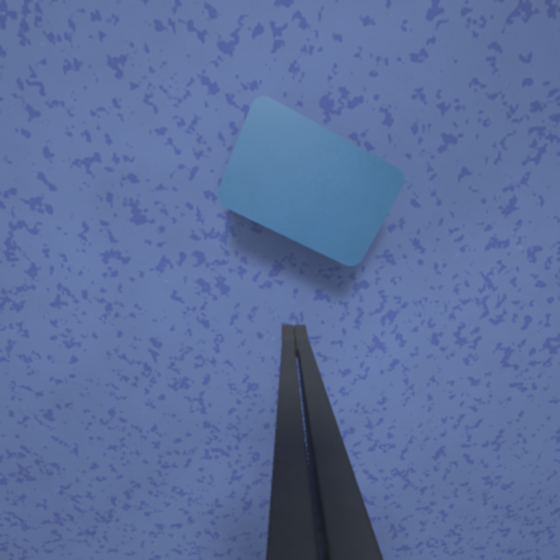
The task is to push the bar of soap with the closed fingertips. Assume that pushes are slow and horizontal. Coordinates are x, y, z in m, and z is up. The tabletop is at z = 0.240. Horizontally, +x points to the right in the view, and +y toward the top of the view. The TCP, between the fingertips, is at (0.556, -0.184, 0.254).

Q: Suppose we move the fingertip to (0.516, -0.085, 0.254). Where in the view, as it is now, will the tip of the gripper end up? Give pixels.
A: (216, 150)

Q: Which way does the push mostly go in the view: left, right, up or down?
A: up

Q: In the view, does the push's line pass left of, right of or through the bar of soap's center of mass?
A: Left of it

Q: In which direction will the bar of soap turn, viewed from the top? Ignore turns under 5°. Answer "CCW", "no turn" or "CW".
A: CW

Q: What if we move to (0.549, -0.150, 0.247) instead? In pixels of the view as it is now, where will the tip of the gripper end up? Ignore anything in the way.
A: (280, 272)

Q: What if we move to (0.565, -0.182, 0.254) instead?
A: (308, 326)

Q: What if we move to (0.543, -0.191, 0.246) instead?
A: (271, 334)
